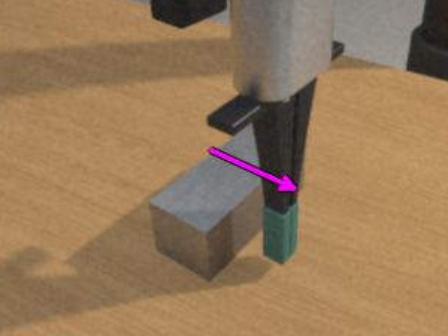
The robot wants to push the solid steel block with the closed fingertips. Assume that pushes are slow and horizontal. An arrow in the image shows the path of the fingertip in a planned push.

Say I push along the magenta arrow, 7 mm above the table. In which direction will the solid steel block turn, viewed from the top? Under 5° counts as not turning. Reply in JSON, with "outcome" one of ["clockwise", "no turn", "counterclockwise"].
{"outcome": "clockwise"}
